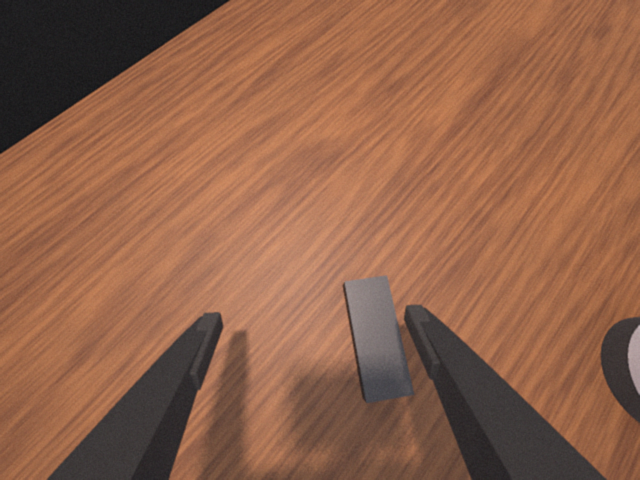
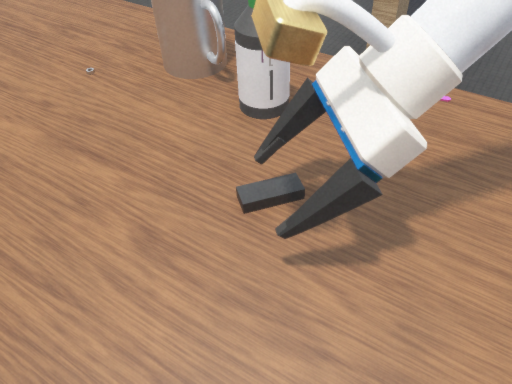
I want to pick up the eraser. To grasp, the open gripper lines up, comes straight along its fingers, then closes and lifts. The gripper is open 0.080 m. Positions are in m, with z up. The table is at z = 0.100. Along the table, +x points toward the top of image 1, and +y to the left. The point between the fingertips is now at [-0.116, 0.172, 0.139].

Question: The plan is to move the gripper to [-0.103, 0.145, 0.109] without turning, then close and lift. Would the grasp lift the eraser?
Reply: Yes
